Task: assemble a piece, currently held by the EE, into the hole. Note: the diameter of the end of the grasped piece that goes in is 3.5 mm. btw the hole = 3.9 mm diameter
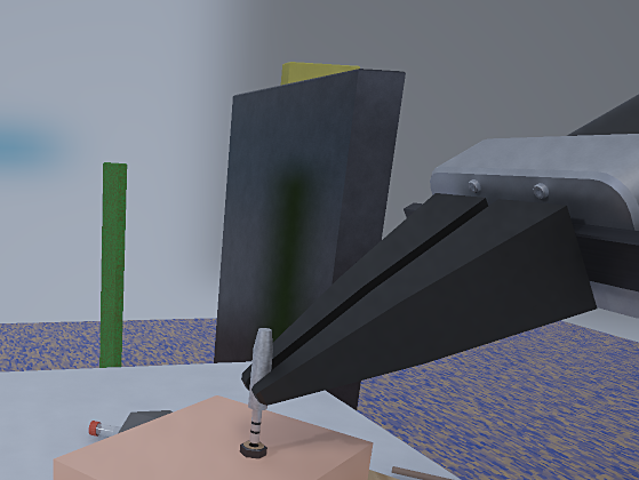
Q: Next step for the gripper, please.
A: It's lined up and straight, so slide it straight in.
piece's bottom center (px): [254, 442]
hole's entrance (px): [253, 445]
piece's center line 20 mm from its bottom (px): [259, 391]
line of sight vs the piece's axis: 67 deg
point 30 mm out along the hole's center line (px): [261, 367]
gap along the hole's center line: 1.0 mm
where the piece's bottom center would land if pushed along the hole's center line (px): [253, 445]
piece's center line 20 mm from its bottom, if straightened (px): [259, 391]
